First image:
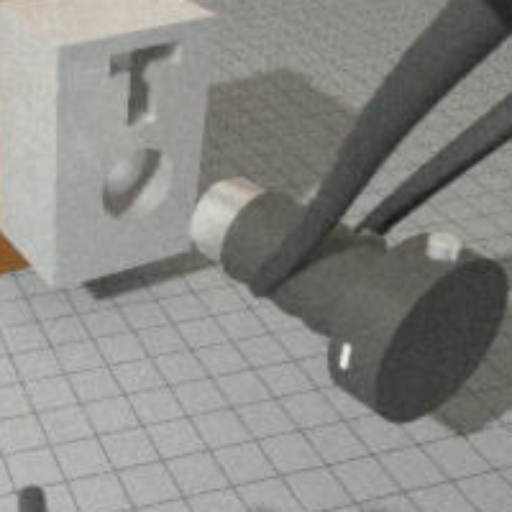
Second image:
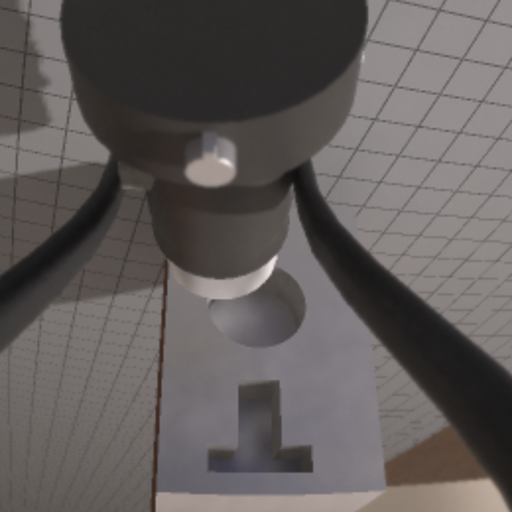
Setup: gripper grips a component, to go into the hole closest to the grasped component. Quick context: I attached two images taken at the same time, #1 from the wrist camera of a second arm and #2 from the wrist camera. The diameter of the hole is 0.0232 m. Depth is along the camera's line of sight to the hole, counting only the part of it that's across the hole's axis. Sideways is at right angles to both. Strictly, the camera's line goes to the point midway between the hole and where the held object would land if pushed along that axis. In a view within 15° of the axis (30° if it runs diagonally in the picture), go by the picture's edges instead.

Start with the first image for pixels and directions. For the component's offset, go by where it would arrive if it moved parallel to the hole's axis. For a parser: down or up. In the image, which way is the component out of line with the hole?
up

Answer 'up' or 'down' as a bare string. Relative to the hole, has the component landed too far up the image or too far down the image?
up

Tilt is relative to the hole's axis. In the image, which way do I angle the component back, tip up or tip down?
Tip up

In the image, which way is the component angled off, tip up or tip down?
Tip down

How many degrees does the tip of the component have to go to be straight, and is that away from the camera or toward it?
3°, away from the camera

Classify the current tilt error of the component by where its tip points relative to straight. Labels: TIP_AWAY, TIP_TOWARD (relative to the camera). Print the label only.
TIP_TOWARD

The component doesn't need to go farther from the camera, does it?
No, it doesn't.

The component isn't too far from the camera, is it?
Yes, it is.

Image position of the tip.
(221, 214)

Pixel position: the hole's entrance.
(137, 185)

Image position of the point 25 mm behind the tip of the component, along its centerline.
(290, 255)

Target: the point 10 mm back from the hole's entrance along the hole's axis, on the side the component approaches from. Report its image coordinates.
(156, 201)

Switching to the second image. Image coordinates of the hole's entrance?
(257, 303)

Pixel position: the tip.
(221, 252)

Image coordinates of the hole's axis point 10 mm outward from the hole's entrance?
(262, 284)

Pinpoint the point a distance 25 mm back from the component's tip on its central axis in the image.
(219, 187)

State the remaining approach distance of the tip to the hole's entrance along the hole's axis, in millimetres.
25.5 mm

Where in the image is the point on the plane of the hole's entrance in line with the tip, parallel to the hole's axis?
(212, 305)

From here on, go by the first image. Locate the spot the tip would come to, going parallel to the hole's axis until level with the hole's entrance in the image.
(168, 174)
